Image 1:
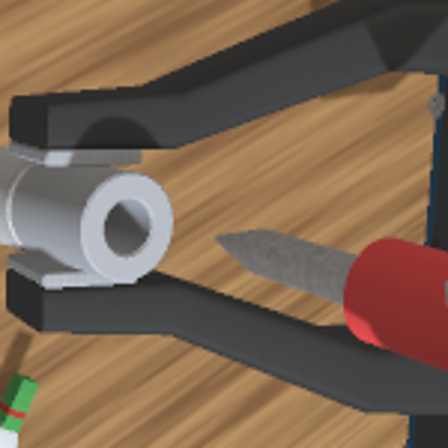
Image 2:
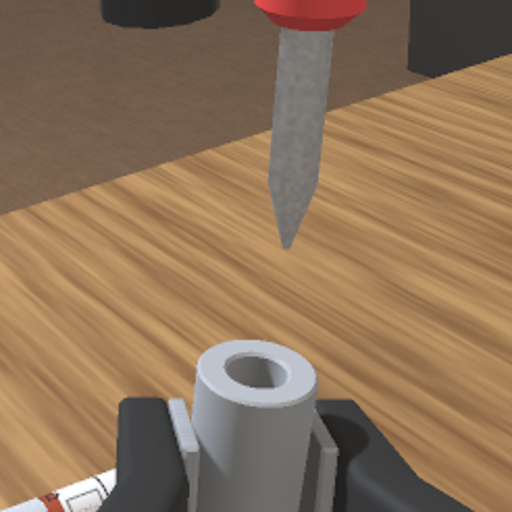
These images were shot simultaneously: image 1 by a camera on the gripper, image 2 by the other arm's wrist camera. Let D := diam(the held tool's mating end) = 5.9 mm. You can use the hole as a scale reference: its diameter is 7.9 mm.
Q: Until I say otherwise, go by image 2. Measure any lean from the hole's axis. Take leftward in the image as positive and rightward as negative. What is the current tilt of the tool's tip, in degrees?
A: -2°
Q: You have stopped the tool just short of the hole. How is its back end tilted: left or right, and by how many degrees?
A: Left, 2°
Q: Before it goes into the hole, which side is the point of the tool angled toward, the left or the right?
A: It's angled toward the right.
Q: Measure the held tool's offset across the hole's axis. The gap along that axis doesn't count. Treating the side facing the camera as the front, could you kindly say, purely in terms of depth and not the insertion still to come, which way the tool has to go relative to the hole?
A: Toward the back
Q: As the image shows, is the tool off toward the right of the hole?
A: Yes
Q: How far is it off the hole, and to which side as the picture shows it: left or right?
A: 1.5 mm to the right
